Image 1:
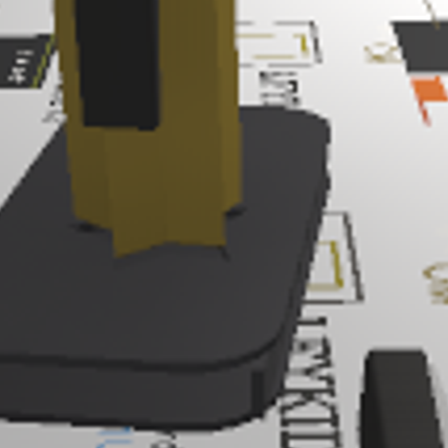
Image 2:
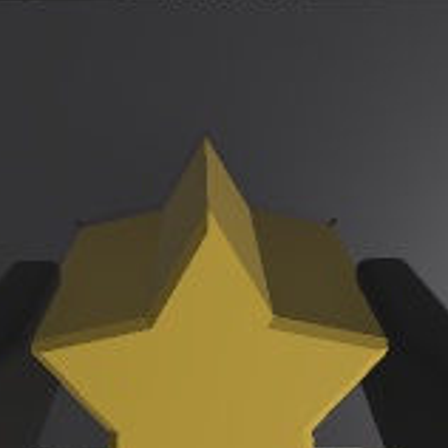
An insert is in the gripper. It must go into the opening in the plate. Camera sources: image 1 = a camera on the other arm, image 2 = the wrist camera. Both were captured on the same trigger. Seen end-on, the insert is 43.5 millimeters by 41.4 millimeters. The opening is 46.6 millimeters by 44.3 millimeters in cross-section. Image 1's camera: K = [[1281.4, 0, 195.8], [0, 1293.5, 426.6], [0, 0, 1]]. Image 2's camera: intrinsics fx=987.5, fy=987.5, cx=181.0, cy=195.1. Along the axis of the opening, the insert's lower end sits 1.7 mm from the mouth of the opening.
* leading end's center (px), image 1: [162, 224]
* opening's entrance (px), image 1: [162, 230]
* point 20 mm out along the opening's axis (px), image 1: [157, 155]
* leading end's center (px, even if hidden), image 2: [206, 264]
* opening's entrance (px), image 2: [205, 261]
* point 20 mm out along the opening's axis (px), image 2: [206, 295]
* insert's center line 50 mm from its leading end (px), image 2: [209, 369]
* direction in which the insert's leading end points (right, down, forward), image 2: [0.02, -0.20, 0.98]
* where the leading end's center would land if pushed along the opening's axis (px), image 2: [206, 261]
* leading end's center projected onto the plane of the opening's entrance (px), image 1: [162, 230]
